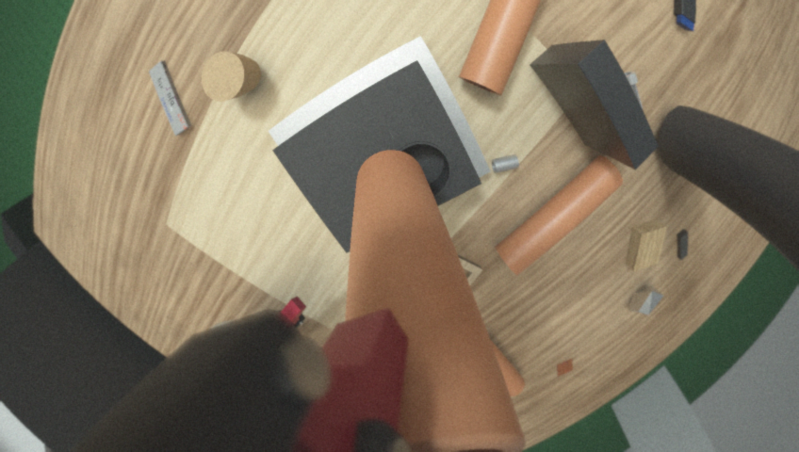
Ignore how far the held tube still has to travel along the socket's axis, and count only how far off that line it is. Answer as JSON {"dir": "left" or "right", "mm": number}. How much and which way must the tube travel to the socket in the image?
{"dir": "right", "mm": 16.3}

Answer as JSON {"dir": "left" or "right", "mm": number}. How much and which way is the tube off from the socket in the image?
{"dir": "left", "mm": 16.3}

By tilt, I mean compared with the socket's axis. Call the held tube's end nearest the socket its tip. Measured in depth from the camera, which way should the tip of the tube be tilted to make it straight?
Away from the camera

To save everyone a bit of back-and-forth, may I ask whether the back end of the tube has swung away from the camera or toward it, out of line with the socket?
Away

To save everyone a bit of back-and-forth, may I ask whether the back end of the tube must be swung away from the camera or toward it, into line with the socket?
Toward

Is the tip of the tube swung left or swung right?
It's swung left.

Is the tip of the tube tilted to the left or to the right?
The tip is tilted to the left.

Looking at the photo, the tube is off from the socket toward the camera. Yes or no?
Yes
